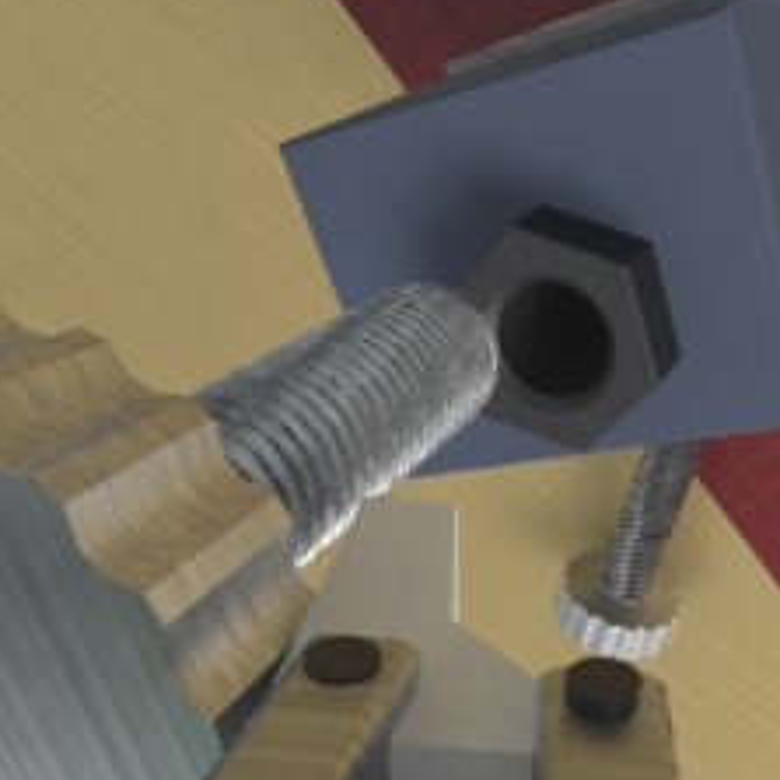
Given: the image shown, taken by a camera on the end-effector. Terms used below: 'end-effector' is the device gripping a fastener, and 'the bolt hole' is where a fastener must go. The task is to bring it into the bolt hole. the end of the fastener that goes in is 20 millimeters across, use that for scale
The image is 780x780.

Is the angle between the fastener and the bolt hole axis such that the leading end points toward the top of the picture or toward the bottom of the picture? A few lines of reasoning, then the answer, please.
Leading end at (431, 354)
50 mm back along its center line: (250, 480)
If it were straight, that would be at (211, 529)
The difference has a component of 56.3 px toward the top of the picture
At about 8.91 px/mm, that's 56.3 / 8.91 = 6.3 mm
Its back end leans asin(6.3 / 50) = 7° that way, so its leading end points toward the bottom of the picture
So: down
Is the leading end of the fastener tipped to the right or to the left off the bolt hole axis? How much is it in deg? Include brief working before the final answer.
Leading end at (431, 354)
50 mm back along its center line: (250, 480)
If it were straight, that would be at (211, 529)
The difference has a component of 46.9 px to the right
At about 8.62 px/mm, that's 46.9 / 8.62 = 5.4 mm
Its back end leans asin(5.4 / 50) = 6° that way, so its leading end points to the left
So: left, 6°
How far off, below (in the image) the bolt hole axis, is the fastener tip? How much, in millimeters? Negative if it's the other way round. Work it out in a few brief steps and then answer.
Leading end at (431, 354), bolt hole at (547, 345)
Gap along the axis ≈ 44.1 mm
Pushed straight in, it lands at (551, 258)
Its miss has a component of 87.2 px toward the top of the picture
Scale that way ≈ 5.8 px/mm
Offset = 87.2 / 5.8 = 15.0 mm
So: -15.0
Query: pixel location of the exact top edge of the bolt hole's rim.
(546, 285)
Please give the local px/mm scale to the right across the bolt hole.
5.4
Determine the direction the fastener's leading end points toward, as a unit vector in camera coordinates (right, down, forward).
[0.24, -0.45, 0.86]
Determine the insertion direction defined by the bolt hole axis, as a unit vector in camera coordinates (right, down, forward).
[0.35, -0.54, 0.77]
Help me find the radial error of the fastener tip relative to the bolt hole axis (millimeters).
15.1 mm
